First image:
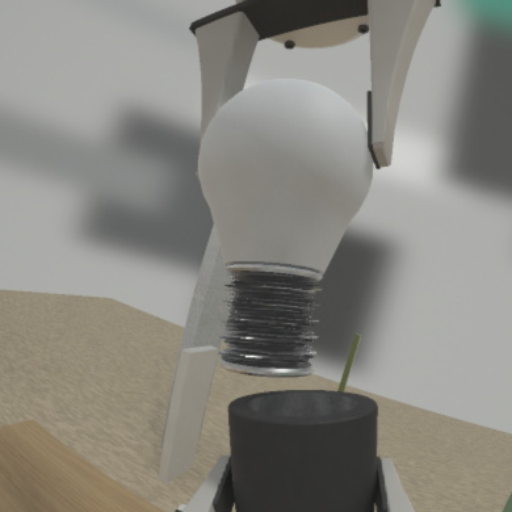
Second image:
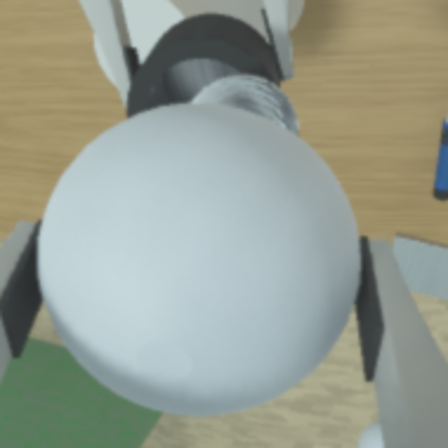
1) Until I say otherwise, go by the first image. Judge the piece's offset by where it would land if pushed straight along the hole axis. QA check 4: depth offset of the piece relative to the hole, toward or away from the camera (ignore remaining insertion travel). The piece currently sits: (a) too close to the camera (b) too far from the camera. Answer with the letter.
b
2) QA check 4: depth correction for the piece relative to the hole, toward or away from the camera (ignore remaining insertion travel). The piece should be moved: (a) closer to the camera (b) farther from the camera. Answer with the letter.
a
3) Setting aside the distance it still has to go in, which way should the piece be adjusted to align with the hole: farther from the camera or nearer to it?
Nearer
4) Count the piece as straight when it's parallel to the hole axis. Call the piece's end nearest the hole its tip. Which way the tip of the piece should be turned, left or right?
It should be turned to the right.
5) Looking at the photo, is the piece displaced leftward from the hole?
Yes
